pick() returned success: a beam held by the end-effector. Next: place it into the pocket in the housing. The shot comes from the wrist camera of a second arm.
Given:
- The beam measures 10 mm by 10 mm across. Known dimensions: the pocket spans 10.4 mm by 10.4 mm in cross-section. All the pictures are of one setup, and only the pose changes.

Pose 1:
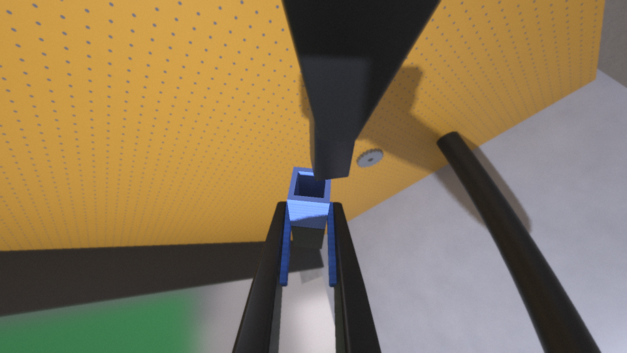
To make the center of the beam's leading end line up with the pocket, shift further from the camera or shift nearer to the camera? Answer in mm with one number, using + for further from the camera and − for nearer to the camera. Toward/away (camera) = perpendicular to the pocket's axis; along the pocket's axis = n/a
+1.9

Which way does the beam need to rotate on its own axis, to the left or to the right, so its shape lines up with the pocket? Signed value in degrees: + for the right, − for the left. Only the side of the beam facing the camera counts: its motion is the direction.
-15

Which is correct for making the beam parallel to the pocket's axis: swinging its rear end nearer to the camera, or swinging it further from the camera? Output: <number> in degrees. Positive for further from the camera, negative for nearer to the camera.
-2

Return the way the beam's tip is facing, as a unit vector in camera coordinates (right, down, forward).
[0.01, 0.63, 0.77]

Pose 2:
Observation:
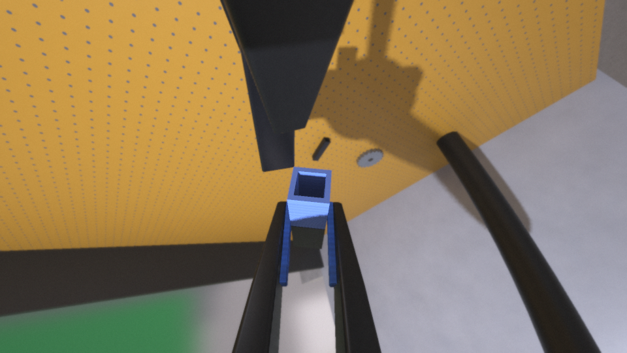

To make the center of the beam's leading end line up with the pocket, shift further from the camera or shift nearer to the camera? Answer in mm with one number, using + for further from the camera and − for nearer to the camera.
-4.0

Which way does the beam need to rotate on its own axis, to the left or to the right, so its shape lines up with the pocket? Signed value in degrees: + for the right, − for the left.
-21

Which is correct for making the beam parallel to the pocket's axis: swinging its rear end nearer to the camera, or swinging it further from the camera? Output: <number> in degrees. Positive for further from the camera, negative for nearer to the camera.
0

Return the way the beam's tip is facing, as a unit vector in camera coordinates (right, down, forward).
[-0.08, 0.60, 0.79]
